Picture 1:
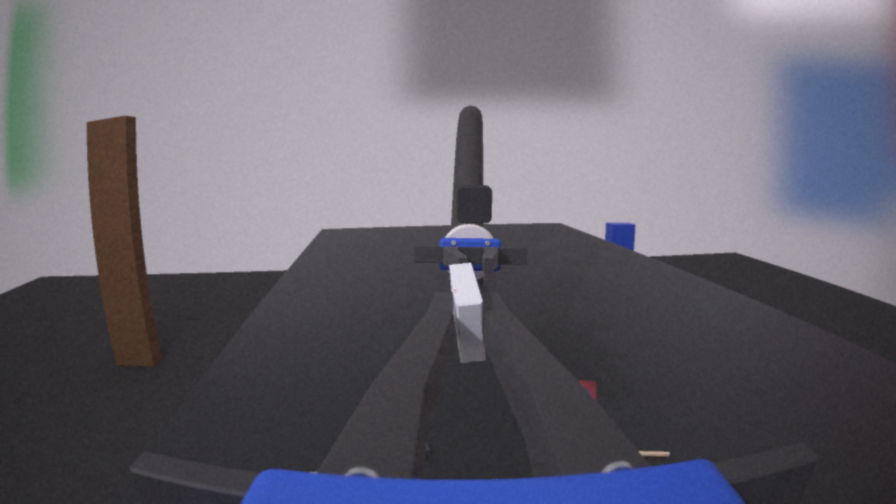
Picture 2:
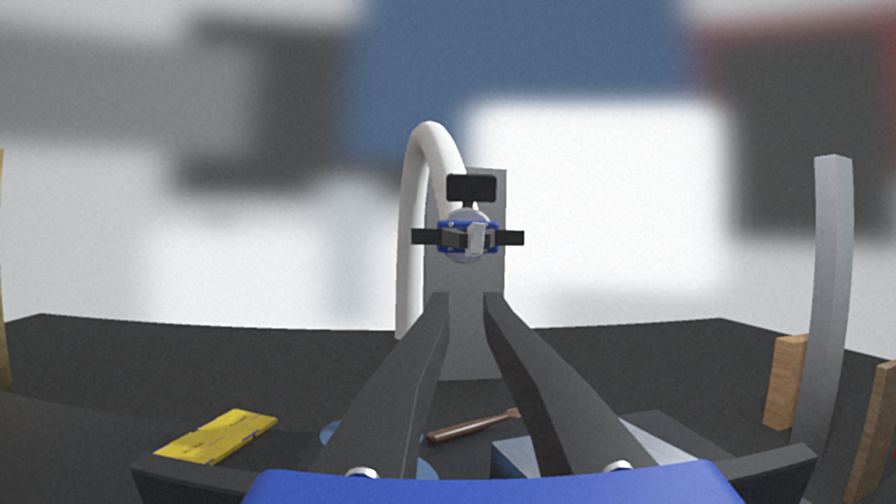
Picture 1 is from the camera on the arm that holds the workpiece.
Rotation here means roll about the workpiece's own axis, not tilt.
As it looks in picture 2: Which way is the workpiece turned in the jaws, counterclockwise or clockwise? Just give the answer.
Clockwise
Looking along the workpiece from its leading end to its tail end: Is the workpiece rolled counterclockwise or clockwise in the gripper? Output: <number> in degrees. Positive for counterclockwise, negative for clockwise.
-4.6
